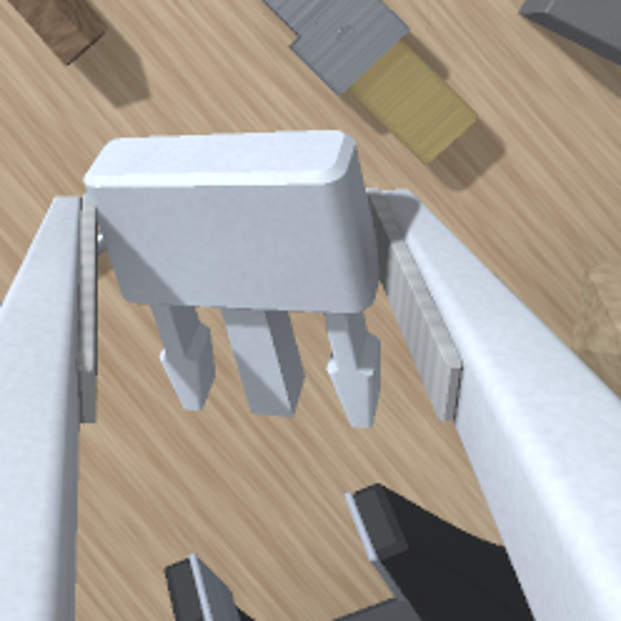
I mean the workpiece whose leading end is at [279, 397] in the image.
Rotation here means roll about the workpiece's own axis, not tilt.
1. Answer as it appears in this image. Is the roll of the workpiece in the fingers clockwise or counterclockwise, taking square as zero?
Clockwise
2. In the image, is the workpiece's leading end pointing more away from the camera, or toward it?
Away
